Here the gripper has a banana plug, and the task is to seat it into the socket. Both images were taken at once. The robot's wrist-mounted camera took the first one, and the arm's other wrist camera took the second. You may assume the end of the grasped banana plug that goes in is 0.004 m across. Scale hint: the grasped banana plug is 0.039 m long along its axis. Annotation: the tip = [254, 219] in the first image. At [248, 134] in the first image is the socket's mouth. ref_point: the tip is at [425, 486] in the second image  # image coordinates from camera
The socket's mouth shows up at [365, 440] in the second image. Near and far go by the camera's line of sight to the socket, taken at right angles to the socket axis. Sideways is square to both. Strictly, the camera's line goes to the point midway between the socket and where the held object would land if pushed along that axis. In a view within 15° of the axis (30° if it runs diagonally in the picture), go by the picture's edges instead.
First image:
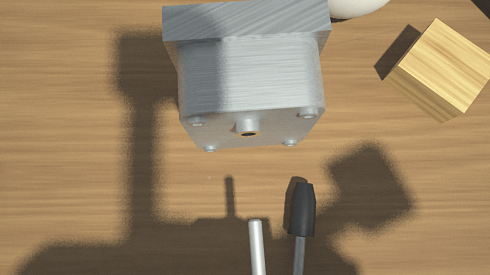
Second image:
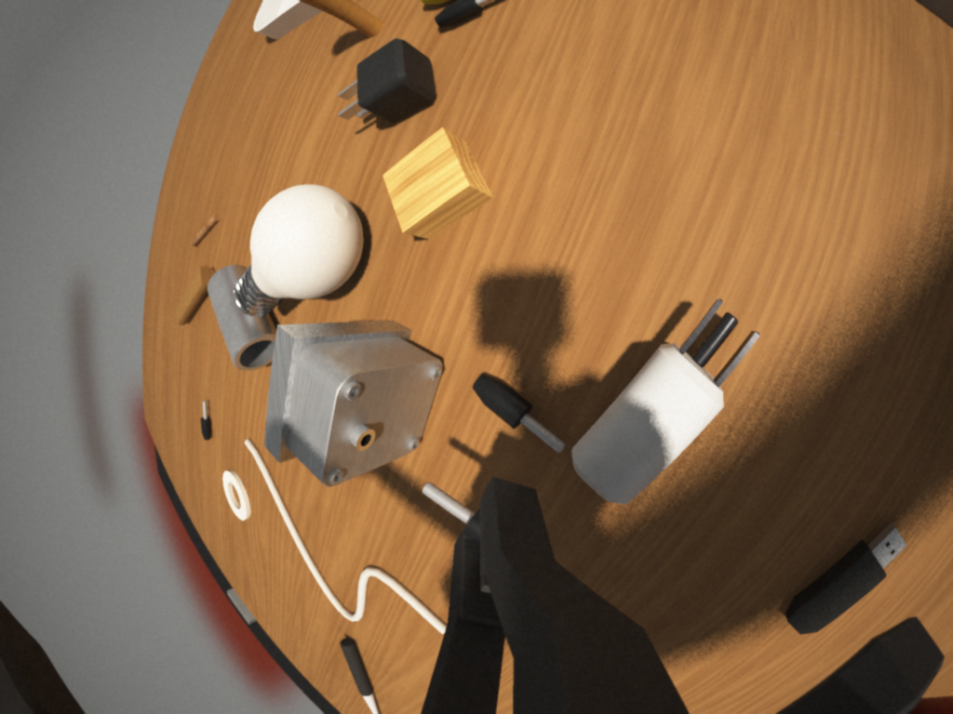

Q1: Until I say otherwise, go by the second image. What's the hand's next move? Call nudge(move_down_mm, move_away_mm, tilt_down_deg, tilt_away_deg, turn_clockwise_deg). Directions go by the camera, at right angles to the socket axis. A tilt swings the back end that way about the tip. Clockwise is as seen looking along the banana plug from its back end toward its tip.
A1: nudge(-0.3, 0.1, 0, 0, 0)
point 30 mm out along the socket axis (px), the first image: [256, 232]
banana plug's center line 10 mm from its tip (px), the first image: [257, 254]
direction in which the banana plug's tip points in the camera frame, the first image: [-0.07, -0.97, 0.23]
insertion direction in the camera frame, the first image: [-0.07, -0.97, 0.22]
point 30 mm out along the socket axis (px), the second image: [435, 492]
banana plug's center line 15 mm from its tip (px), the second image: [466, 515]
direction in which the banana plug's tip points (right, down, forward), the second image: [-0.80, -0.42, 0.43]
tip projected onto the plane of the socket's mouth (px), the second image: [365, 440]
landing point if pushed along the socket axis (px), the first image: [247, 134]
